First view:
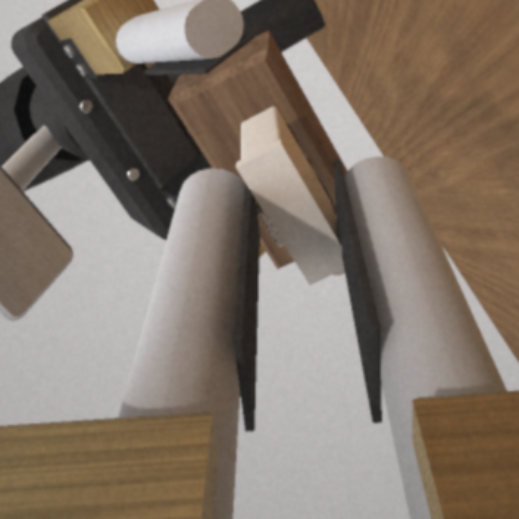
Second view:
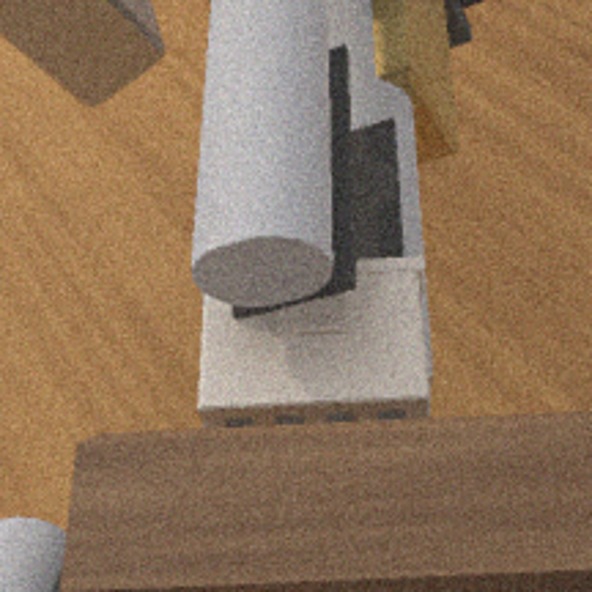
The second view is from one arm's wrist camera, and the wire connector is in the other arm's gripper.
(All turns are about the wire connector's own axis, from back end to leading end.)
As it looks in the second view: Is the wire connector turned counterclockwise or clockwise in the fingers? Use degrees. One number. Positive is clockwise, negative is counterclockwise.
+24
